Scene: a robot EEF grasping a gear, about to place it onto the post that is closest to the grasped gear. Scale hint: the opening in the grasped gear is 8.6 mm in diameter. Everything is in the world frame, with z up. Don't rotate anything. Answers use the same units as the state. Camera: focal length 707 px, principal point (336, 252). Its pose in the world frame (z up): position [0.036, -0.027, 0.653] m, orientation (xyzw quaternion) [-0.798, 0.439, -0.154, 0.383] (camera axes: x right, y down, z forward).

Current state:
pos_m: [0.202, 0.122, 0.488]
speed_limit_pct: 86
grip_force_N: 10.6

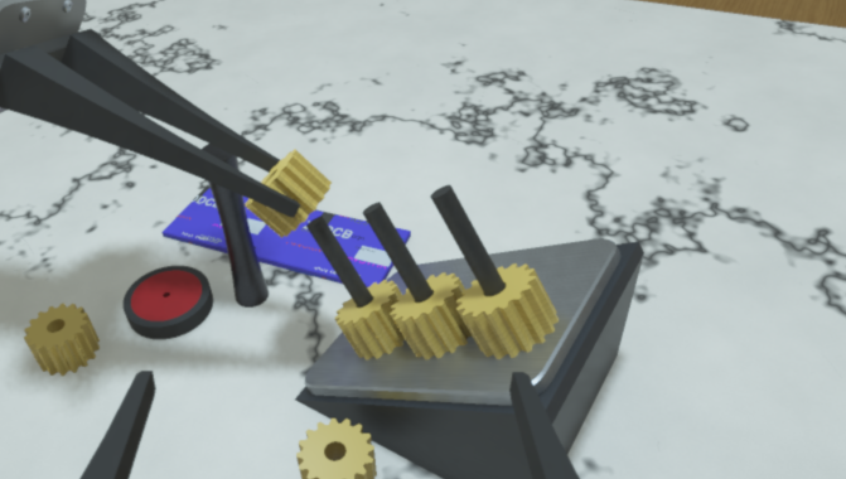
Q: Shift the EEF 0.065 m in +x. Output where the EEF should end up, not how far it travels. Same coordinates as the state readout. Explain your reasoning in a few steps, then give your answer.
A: Now at [0.202, 0.122, 0.488]
Move by [0.065, 0.000, 0.000]
x: 0.202 + 0.065 = 0.267
y: 0.122 + 0.000 = 0.122
z: 0.488 + 0.000 = 0.488
Final answer: [0.267, 0.122, 0.488]
